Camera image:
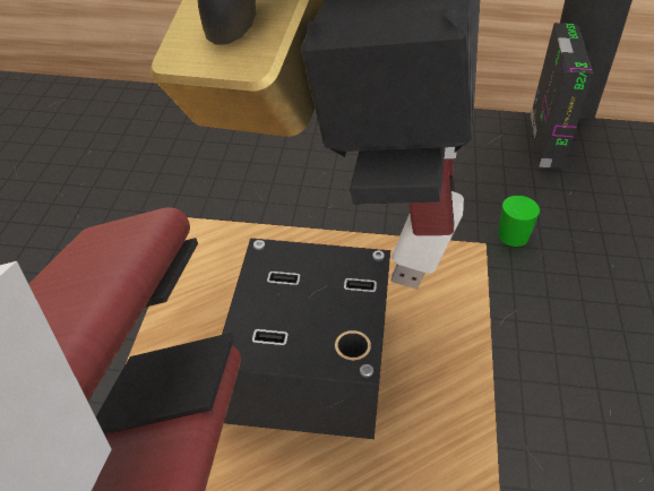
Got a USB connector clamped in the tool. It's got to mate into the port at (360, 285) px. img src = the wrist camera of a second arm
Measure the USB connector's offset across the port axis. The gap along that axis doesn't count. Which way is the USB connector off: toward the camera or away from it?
Toward the camera, 5.5 mm.
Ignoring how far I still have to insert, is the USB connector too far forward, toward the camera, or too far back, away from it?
It's too far forward.
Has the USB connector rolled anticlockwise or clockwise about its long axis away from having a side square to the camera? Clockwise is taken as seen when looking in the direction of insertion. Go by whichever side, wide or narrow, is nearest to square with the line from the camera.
anticlockwise
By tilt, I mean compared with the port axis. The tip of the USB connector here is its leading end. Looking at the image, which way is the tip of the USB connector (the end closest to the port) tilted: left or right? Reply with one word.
left
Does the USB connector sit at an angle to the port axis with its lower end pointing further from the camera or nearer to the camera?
nearer
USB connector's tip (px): (404,282)
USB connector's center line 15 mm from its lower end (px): (415,257)
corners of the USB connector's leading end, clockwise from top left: (391,274), (418,282), (417,290), (390,281)
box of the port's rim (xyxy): [345, 279, 374, 290]
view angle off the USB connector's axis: 48°
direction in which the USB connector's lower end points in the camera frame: [-0.25, 0.71, 0.66]
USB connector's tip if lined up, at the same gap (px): (361,269)
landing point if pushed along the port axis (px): (402,298)
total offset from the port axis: 19.8 mm
